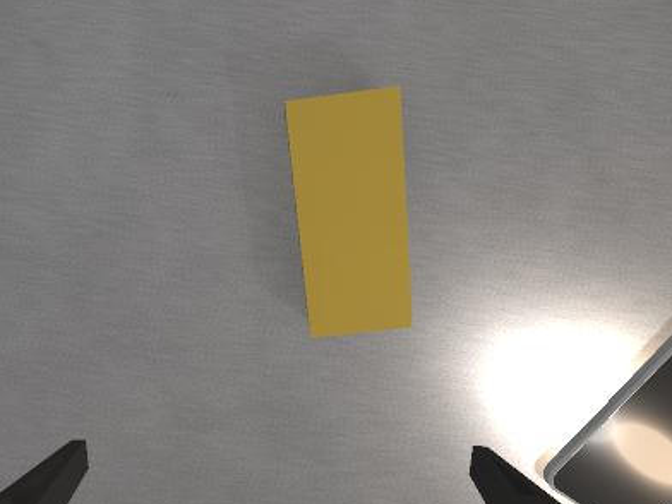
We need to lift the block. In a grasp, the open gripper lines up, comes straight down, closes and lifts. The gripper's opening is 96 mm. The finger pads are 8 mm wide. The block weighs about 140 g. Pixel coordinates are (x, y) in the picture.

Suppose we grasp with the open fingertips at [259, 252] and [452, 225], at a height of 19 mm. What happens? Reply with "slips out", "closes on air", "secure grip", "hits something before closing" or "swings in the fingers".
secure grip
